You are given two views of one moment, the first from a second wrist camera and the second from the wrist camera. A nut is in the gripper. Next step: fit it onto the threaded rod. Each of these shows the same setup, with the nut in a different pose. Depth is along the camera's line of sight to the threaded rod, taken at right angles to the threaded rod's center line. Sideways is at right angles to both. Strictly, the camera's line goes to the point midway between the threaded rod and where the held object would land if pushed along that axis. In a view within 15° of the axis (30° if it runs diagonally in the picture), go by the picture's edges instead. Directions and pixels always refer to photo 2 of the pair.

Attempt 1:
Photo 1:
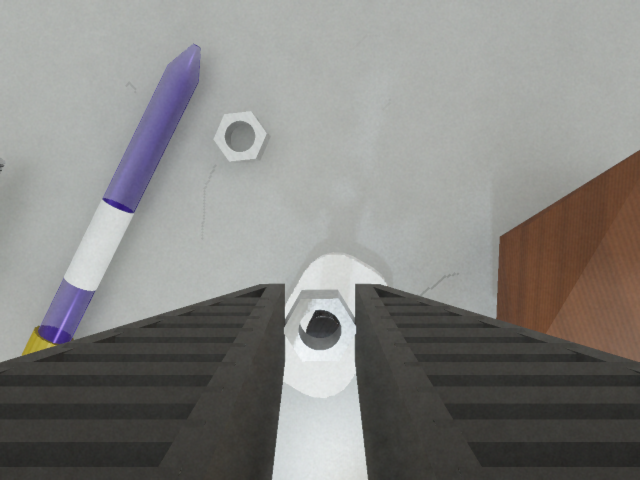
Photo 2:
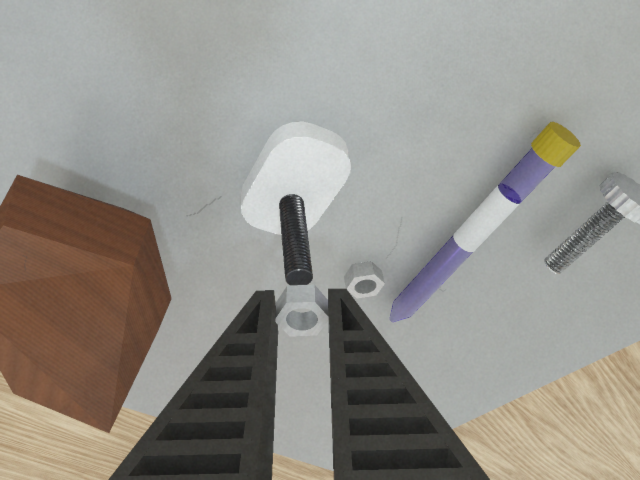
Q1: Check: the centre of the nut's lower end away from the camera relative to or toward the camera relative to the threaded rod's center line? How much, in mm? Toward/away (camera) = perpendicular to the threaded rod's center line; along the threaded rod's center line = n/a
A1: 4 mm away

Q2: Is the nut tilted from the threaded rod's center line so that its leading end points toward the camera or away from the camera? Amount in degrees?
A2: 8° away

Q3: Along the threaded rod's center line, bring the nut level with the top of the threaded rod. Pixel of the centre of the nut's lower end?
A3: [300, 288]

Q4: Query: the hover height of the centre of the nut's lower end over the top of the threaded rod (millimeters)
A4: 5

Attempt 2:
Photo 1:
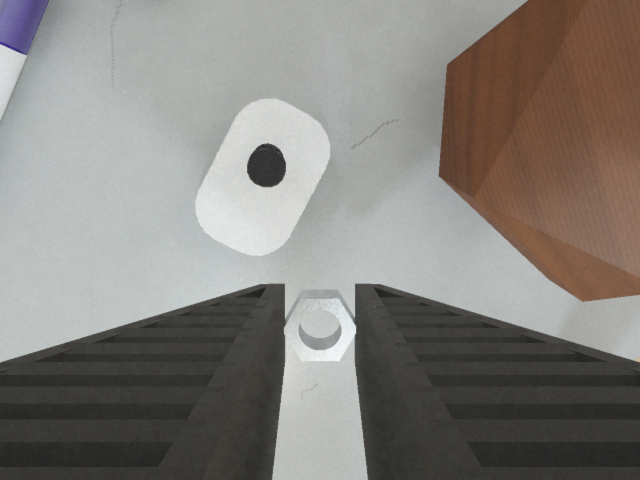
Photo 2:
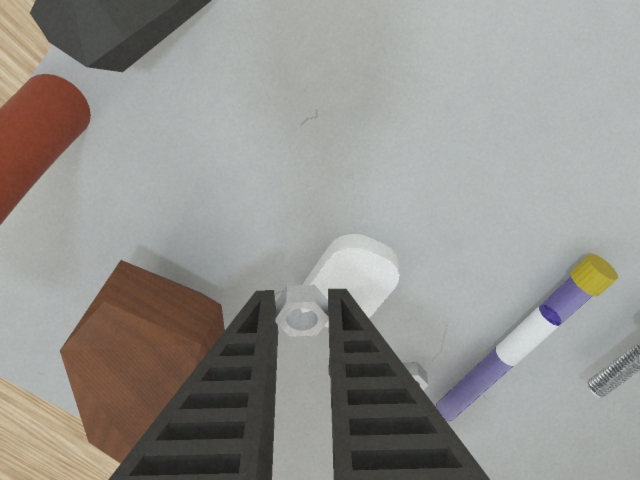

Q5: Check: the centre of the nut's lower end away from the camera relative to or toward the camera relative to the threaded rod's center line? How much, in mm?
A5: 30 mm toward

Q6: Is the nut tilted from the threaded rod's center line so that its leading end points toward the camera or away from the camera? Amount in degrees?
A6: 0°

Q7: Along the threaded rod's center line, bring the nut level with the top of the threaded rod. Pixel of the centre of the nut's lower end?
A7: [302, 299]

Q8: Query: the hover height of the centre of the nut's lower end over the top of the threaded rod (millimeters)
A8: 1

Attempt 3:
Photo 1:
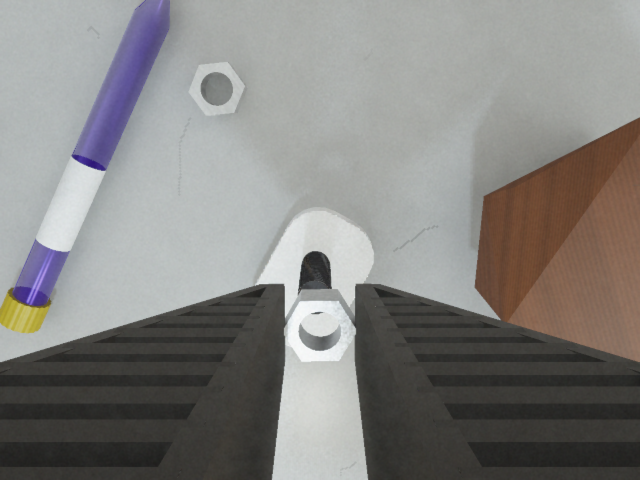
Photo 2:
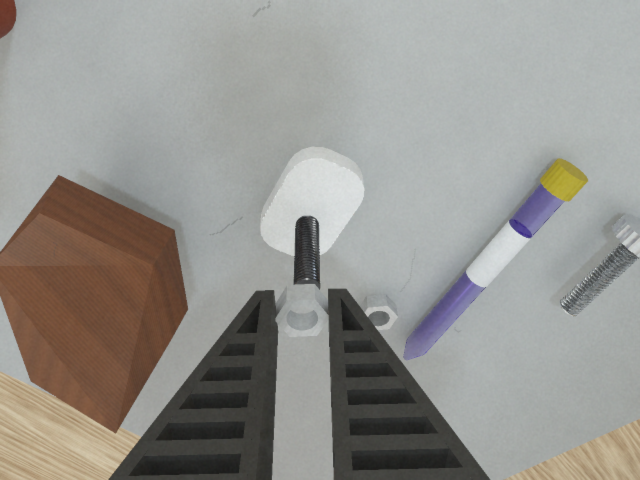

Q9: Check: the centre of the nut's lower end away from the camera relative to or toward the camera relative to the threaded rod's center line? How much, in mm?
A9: 2 mm toward

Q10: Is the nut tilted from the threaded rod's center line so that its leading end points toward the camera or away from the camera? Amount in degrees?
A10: 5° away

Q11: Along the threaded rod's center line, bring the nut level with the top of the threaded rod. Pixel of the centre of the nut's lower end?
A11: [302, 283]

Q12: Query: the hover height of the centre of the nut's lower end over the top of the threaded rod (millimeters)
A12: 7

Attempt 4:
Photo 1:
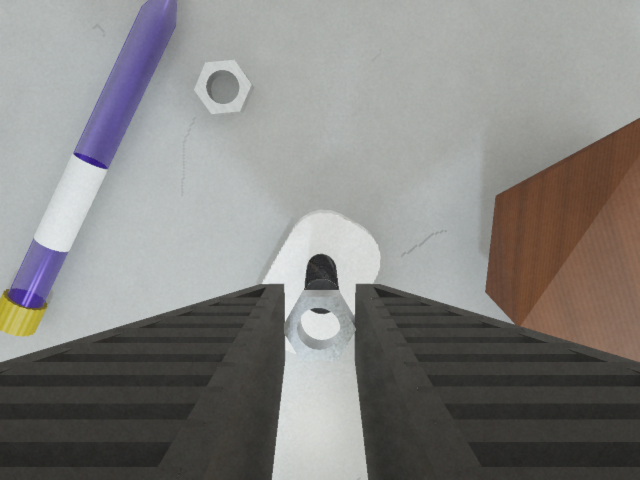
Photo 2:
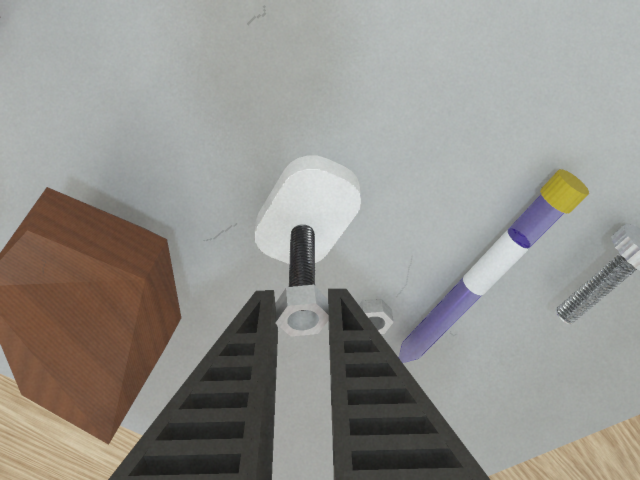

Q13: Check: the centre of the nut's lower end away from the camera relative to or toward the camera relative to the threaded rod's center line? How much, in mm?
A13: 4 mm toward

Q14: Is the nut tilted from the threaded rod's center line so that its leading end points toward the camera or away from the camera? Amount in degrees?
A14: 2° toward

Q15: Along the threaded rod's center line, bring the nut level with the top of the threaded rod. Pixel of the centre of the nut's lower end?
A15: [301, 293]

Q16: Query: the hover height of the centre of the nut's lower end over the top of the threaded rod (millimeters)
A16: 3

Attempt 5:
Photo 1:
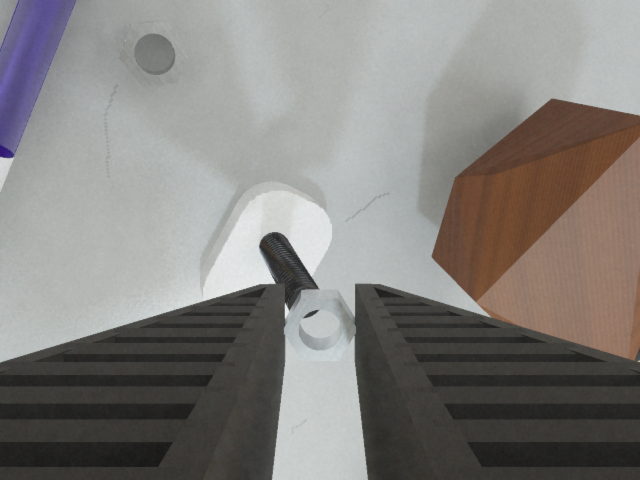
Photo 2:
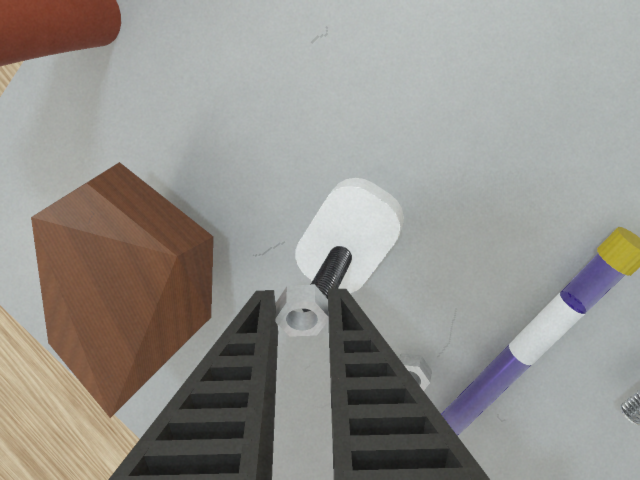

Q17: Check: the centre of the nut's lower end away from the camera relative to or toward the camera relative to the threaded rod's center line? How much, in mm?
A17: 2 mm toward

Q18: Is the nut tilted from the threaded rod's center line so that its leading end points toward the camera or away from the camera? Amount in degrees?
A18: 4° toward

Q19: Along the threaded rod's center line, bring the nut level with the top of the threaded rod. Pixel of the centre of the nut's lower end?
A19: [304, 296]

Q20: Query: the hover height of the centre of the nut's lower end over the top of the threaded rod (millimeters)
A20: 2
